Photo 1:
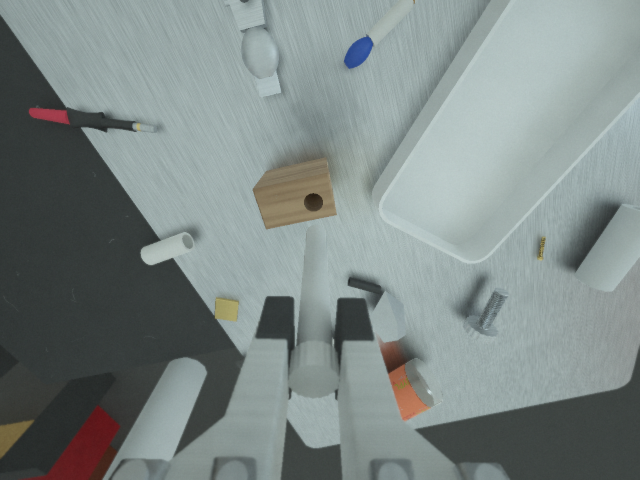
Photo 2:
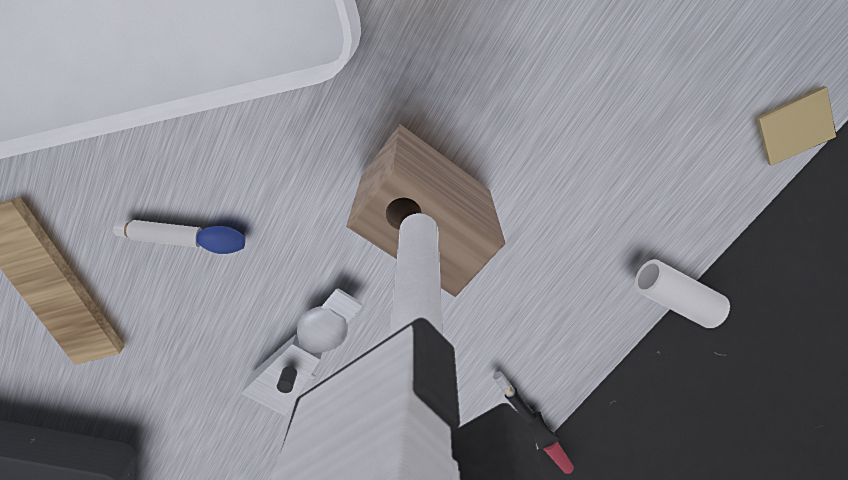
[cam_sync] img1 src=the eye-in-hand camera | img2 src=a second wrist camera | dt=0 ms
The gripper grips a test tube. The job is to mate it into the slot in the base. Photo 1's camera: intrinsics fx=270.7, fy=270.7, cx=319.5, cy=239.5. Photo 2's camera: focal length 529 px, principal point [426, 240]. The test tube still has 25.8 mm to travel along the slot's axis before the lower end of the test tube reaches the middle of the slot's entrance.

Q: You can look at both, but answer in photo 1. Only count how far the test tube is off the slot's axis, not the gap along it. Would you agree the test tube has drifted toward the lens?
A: No
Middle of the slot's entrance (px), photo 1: [313, 202]
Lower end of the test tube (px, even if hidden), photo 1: [316, 232]
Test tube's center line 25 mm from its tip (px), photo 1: [315, 256]
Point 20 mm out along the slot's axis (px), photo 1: [312, 214]
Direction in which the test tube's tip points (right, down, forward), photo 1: [-0.01, -0.46, 0.89]
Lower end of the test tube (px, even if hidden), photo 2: [418, 229]
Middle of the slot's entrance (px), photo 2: [403, 214]
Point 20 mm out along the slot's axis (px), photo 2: [401, 242]
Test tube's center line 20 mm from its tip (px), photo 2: [418, 264]
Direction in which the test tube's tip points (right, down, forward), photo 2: [0.00, -0.46, 0.89]
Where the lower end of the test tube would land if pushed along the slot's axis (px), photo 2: [419, 194]
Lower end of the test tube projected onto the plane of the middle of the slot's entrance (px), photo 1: [316, 215]
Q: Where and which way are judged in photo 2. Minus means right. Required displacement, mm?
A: 4.9 mm
